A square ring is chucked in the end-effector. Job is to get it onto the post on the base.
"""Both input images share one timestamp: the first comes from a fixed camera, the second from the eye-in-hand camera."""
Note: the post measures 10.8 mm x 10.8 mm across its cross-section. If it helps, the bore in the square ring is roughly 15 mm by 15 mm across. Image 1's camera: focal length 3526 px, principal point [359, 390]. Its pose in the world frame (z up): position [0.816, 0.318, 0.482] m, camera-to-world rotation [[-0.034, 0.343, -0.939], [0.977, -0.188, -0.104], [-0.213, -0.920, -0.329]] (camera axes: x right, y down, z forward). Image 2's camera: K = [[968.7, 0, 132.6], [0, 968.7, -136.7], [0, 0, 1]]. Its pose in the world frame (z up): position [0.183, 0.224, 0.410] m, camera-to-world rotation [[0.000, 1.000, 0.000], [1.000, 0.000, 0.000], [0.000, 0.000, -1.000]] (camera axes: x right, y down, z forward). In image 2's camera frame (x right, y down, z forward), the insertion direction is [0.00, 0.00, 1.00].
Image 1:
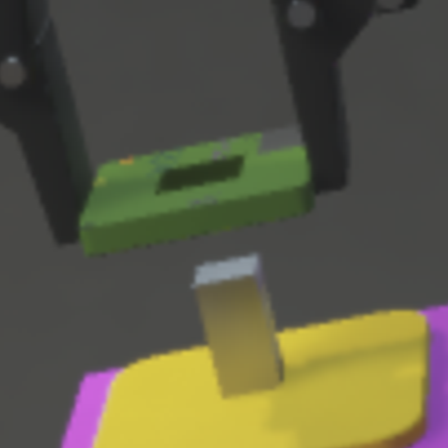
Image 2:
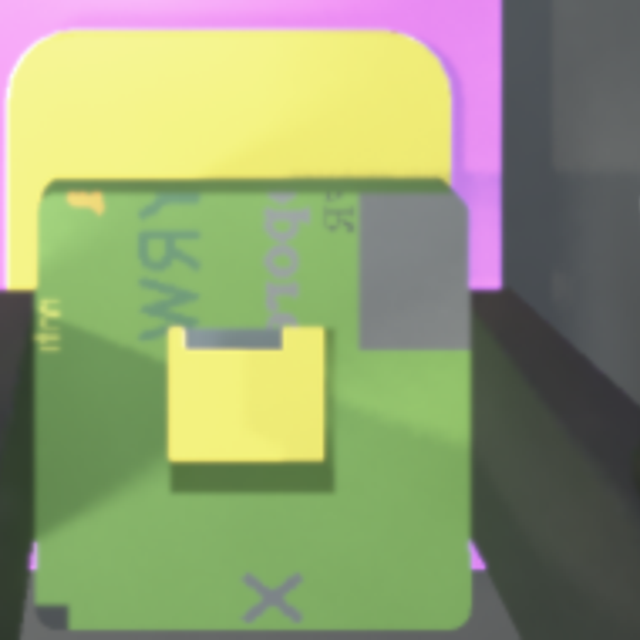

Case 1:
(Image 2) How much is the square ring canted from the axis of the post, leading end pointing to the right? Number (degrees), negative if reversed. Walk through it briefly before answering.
Leading end at [246, 381]
10 mm back along its center line: [259, 442]
If it were straight, that would be at [259, 443]
The difference has a component of 0.3 px to the right
At about 11.63 px/mm, that's 0.3 / 11.63 = 0.0 mm
Its tail end leans asin(0.0 / 10) = 0° that way
=> 0
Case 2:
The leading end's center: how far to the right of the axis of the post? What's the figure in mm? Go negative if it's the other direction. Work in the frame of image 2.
-0.6
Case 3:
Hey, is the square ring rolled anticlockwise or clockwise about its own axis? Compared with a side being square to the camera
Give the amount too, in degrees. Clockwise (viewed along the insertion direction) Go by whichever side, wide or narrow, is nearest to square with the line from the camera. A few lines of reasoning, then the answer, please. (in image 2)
Across its leading end, its midline runs from [40, 381] to [451, 381]
Square to the camera, that would run from [45, 426] to [446, 336]
So it's rolled about 13° clockwise
=> 13° clockwise
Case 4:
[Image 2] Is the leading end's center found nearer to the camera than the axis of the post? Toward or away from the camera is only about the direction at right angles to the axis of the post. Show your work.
Image 2: leading end at [246, 381], post at [233, 301]
Image 1: leading end at [207, 202], post at [226, 269]
Let g be the gap along the axis, d the offset away from image 2's camera, and s the offset to the right in image 2
s ≈ -0.6 mm
In image 2 it looks 7.1 mm out along the axis: 0.42 g + 0.91 d + 0.01 s = 7.1
In image 1 it looks 12.1 mm out along the axis: 0.96 g - 0.29 d + 0.02 s = 12.1
Solving: g = 13.1 mm, d = 1.7 mm
=> No
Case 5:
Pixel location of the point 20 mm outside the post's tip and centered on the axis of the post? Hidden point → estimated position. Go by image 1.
[200, 162]
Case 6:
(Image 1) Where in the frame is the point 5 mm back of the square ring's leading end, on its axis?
[200, 175]
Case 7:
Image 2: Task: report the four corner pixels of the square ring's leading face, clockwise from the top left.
[40, 175], [451, 175], [452, 587], [40, 587]
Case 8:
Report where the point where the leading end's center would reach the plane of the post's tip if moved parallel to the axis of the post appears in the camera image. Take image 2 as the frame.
[232, 317]
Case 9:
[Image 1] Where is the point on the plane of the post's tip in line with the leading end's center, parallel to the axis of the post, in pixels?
[224, 273]
